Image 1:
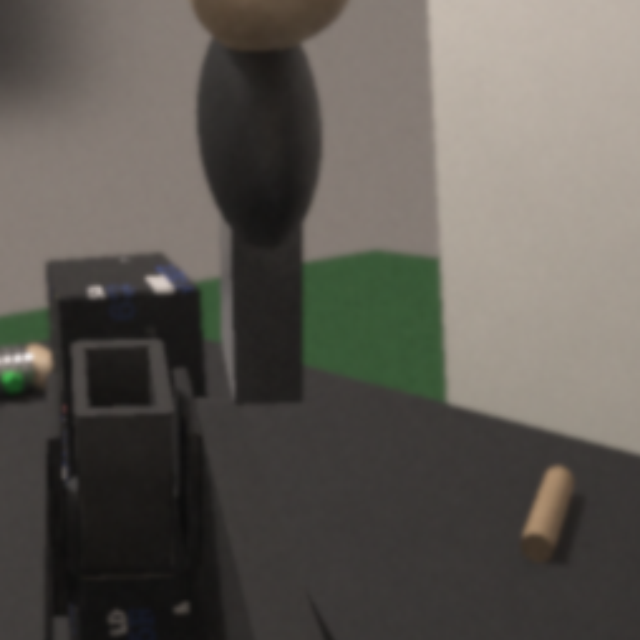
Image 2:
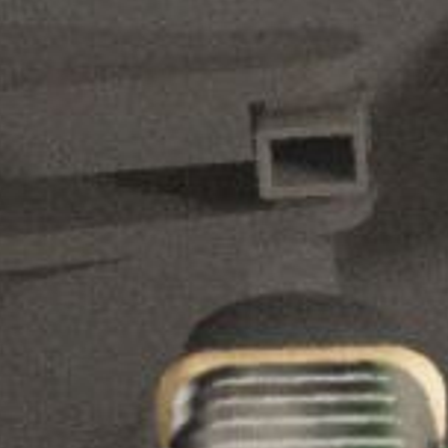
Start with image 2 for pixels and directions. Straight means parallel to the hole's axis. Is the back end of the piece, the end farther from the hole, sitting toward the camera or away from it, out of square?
Toward the camera

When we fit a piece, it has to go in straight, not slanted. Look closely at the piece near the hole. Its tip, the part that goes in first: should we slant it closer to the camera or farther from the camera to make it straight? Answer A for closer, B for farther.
A

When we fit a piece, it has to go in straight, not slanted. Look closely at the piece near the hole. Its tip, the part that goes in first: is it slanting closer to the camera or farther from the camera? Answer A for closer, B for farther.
B

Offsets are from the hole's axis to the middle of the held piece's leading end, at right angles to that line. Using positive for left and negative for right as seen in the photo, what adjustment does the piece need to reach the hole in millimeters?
-3.5 mm

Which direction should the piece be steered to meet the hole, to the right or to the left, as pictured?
It should be steered to the right.

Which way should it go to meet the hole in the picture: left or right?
Right

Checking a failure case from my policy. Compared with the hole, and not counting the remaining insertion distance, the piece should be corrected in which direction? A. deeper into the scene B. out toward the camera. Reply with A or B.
B

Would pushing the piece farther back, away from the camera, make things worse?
Yes

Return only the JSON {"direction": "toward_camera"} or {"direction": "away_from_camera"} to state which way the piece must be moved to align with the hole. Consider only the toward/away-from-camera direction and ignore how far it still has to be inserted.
{"direction": "toward_camera"}
